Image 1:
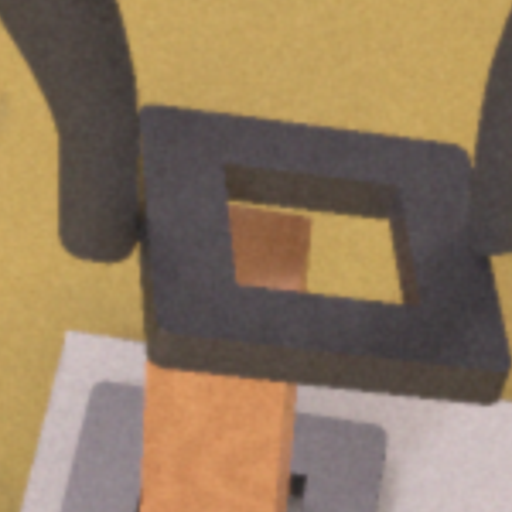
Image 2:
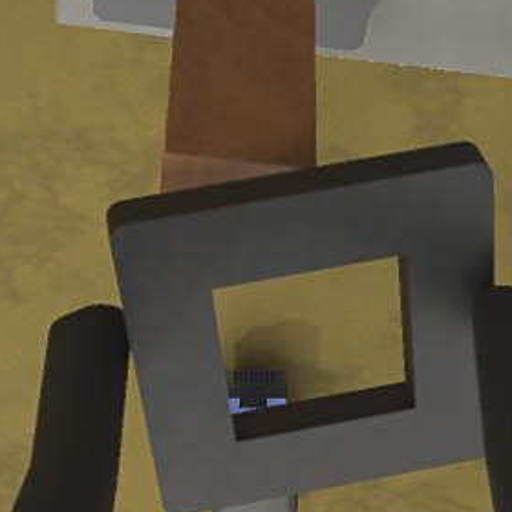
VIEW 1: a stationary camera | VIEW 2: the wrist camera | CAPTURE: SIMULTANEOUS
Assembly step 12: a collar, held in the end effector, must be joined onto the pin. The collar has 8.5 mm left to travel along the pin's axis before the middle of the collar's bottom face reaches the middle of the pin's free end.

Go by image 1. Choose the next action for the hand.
Tilt the collar's rear end 10° to the left and 15° nearer to the camera, pivoting on its leading end. Roll it 13° clockwise, as seen from its rear end. Shift the collar 8 mm to the left and 6 mm further from the camera. Then slide it straight on.
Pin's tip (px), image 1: [231, 262]
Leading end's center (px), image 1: [309, 269]
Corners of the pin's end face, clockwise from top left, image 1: [174, 195], [312, 217], [289, 331], [147, 308]
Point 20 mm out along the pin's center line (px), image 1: [239, 141]
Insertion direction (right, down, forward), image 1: [-0.08, 0.70, 0.71]
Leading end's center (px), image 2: [309, 324]
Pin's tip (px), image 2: [232, 215]
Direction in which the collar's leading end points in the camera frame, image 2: [-0.18, -0.59, 0.79]
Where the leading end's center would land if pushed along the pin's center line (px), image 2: [309, 262]
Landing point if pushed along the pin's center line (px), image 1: [305, 318]
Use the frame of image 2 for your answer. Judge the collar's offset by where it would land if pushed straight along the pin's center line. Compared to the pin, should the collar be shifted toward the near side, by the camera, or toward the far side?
Toward the near side, 7 mm.
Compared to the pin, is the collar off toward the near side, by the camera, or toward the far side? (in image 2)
Toward the far side, 7 mm.
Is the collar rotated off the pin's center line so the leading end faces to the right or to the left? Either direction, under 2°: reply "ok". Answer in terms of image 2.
Left
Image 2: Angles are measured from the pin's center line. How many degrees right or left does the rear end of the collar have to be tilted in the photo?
10° left.
